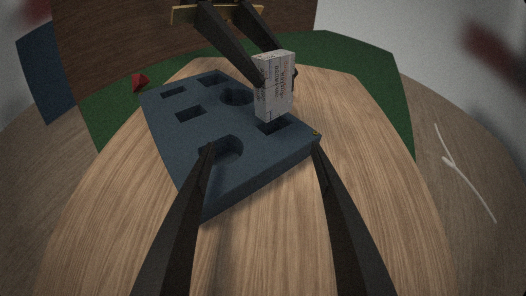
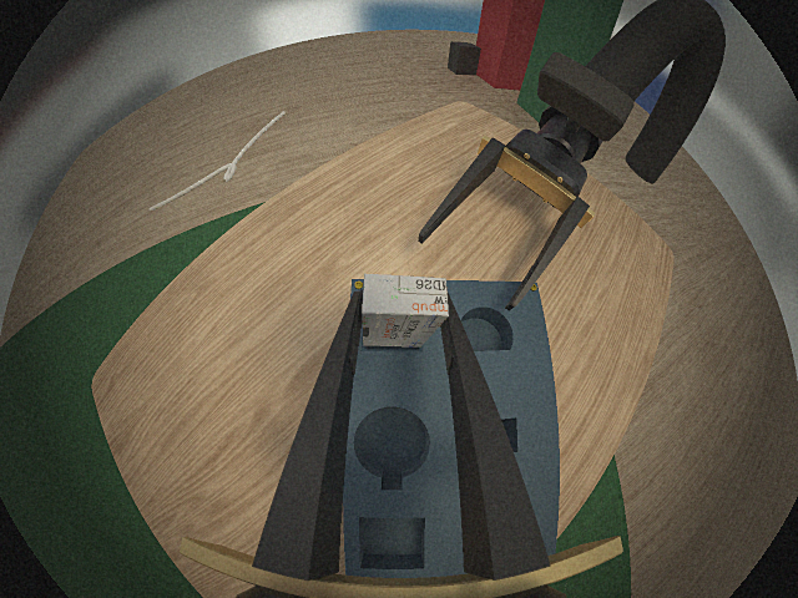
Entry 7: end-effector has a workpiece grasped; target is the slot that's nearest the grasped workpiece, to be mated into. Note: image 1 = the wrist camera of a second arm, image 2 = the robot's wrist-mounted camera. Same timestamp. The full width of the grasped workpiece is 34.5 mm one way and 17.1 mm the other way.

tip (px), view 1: (274, 112)
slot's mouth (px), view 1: (274, 123)
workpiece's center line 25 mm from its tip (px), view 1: (274, 90)
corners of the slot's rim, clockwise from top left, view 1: (255, 124), (280, 114), (292, 122), (267, 134)
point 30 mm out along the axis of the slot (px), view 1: (277, 97)
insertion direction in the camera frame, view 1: [-0.07, 0.72, 0.69]
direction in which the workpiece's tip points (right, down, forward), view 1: [0.04, 0.71, 0.70]
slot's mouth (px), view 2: (392, 335)
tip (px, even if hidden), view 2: (392, 332)
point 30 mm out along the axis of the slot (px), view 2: (392, 318)
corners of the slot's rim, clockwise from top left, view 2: (365, 321), (419, 322), (420, 348), (364, 348)
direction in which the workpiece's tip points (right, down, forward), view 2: [-0.11, 0.37, 0.92]
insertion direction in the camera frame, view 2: [-0.02, 0.42, 0.91]
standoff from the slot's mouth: 12.1 mm
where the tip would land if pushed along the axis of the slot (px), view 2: (392, 338)
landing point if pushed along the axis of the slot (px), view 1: (272, 122)

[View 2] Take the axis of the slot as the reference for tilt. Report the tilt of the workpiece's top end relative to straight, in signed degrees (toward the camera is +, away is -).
+3°

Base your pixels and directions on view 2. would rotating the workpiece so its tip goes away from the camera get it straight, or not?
no

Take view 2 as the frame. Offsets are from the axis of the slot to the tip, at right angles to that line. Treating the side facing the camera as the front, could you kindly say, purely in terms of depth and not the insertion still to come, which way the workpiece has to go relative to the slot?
Toward the back

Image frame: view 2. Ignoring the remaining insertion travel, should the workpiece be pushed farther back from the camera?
Yes.

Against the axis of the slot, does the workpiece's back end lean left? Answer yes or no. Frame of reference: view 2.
no

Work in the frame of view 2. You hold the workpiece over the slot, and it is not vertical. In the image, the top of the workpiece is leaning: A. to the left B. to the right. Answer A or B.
B

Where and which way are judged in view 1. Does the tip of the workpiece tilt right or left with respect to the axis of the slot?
right

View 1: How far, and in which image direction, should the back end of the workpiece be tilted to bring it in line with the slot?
6° to the right

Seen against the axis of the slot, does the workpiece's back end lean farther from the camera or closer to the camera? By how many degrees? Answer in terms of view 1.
2 degrees closer

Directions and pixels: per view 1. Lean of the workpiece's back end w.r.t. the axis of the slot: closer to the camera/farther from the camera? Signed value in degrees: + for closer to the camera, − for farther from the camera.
+2
